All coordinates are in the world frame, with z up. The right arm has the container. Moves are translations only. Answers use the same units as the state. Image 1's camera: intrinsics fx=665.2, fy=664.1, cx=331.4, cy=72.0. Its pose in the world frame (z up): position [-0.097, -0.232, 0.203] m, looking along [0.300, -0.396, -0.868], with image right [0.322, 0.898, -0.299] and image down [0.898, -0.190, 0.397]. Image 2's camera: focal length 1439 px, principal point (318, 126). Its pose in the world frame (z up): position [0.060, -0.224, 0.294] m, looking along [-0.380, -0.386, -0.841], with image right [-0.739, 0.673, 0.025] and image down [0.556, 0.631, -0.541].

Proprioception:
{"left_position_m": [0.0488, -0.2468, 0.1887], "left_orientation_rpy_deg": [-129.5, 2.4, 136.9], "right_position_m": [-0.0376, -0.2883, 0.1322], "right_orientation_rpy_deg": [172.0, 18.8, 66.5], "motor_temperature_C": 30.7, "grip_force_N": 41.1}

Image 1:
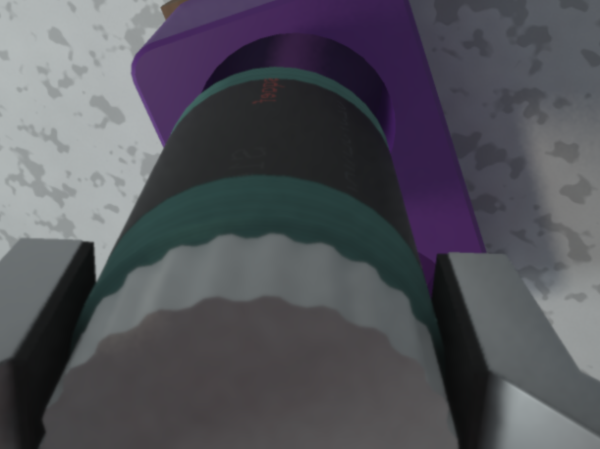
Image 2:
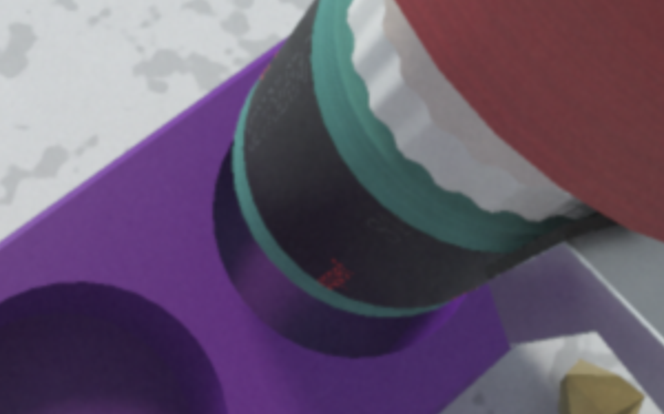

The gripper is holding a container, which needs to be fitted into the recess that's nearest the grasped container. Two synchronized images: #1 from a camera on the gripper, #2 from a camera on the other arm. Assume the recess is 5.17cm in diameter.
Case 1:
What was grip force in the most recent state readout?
41.1 N
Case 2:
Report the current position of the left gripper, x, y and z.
[0.0488, -0.2468, 0.1887]
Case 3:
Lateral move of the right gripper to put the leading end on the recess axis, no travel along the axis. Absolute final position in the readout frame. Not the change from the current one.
[-0.0372, -0.2852, 0.1310]
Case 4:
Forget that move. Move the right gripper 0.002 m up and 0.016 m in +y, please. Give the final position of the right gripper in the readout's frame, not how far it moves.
[-0.0376, -0.2723, 0.1342]
